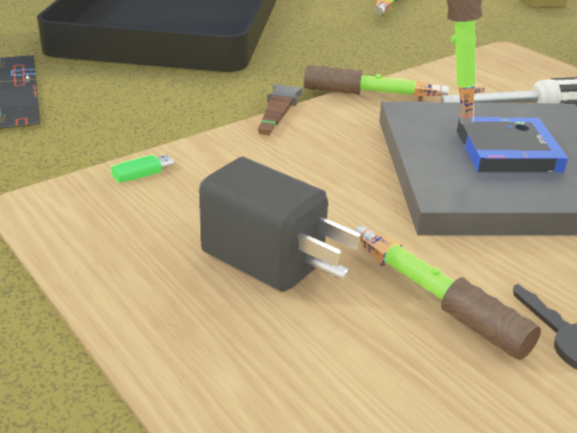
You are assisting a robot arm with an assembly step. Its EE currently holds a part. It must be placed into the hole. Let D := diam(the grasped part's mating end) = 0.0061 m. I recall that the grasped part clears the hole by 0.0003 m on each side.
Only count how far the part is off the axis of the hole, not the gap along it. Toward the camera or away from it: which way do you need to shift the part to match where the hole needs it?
Away
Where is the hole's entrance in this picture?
[522, 127]
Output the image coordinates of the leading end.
[466, 121]
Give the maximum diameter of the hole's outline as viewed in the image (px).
15 px
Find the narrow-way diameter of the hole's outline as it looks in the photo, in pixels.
6 px
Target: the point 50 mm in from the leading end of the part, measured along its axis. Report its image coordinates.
[464, 11]
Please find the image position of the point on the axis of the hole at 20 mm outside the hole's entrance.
[530, 89]
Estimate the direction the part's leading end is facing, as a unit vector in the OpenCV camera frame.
[0.14, 0.84, 0.53]
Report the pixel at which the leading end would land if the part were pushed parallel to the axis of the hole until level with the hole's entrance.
[461, 150]
